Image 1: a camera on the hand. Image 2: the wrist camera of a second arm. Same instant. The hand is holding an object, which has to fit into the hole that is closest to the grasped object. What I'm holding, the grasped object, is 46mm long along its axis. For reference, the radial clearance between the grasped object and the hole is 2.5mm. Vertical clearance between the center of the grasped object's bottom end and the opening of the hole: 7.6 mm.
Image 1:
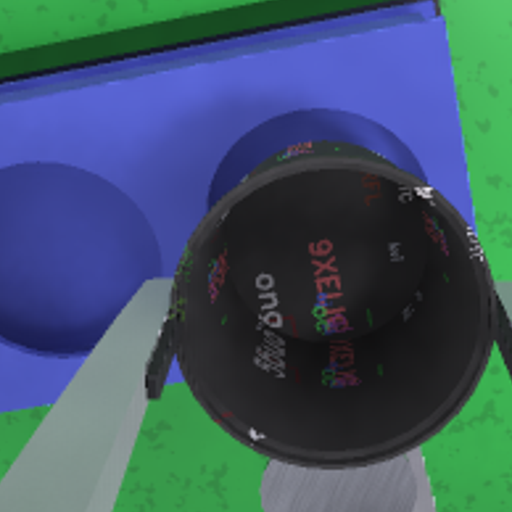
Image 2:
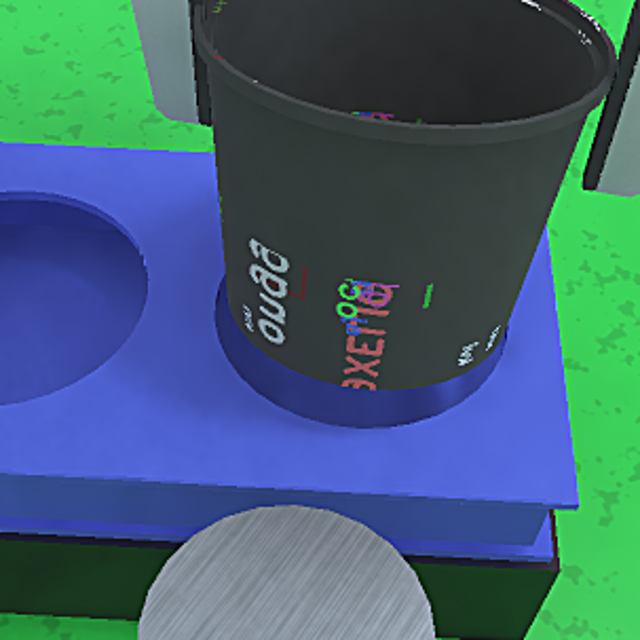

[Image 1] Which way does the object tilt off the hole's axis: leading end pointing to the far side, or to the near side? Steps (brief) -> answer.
Leading end at (326, 244)
30 mm back along its center line: (330, 287)
If it were straight, that would be at (329, 313)
The difference has a component of 24.5 px to the near side
At about 4.42 px/mm, that's 24.5 / 4.42 = 5.5 mm
Its tail end leans asin(5.5 / 30) = 11° that way, so its leading end points to the far side
Answer: Far side

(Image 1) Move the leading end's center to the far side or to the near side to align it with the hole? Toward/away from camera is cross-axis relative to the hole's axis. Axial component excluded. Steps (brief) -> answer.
Image 1: leading end at (326, 244), hole at (319, 215)
Image 2: leading end at (367, 296), hole at (361, 309)
Let g be the gap along the axis, d the offset away from image 1's camera, and s the offset to the right in image 1
s ≈ 1.3 mm
In image 1 it looks 6.7 mm out along the axis: 0.43 g + 0.9 d - 0.01 s = 6.7
In image 2 it looks 2.3 mm out along the axis: 0.68 g - 0.73 d - 0.08 s = 2.3
Solving: g = 7.6 mm, d = 3.8 mm
Answer: Near side
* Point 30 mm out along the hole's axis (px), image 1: (321, 278)
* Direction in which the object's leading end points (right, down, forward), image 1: [0.00, -0.15, 0.99]
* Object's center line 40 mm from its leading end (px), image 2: (399, 68)
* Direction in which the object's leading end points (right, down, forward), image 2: [-0.07, 0.67, 0.74]
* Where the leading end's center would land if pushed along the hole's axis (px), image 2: (364, 325)
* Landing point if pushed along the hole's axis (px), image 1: (325, 229)

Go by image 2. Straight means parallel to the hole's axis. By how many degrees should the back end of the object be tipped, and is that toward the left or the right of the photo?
2°, toward the left.

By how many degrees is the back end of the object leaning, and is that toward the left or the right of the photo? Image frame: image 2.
2°, toward the right.

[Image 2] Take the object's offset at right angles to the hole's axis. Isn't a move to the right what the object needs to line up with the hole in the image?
No

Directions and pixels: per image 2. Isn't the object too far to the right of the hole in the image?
Yes
